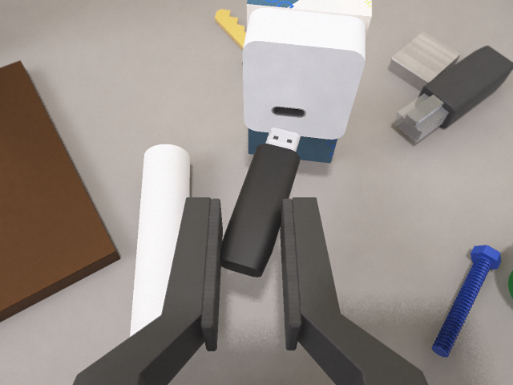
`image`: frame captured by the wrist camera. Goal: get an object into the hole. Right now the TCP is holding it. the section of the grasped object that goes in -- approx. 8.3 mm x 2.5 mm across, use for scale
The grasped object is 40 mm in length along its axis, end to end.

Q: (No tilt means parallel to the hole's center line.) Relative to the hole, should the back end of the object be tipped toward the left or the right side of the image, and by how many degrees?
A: Toward the right side, 9 degrees

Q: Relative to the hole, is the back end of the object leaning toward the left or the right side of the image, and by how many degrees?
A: Toward the left side, 9 degrees

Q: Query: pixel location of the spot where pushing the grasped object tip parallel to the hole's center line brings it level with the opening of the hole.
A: (288, 111)

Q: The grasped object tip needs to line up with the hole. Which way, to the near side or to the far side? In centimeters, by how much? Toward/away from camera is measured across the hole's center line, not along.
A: 0.00 cm

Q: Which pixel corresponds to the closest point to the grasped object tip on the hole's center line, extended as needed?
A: (286, 132)

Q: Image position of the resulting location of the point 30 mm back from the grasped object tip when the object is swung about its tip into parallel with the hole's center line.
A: (273, 234)

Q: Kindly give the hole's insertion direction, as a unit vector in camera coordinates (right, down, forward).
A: [0.12, -0.86, 0.49]

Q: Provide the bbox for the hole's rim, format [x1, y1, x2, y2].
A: [272, 106, 304, 116]

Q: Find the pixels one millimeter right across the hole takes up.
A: 3.6

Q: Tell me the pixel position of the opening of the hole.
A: (288, 111)

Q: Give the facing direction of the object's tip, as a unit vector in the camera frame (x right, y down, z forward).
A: [0.28, -0.83, 0.48]

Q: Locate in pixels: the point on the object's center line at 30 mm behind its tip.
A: (252, 230)

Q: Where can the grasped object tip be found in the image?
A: (285, 132)

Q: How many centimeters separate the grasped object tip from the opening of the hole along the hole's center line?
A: 0.72 cm

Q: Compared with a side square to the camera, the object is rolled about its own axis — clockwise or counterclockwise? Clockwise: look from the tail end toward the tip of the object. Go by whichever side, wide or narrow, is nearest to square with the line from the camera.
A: counterclockwise
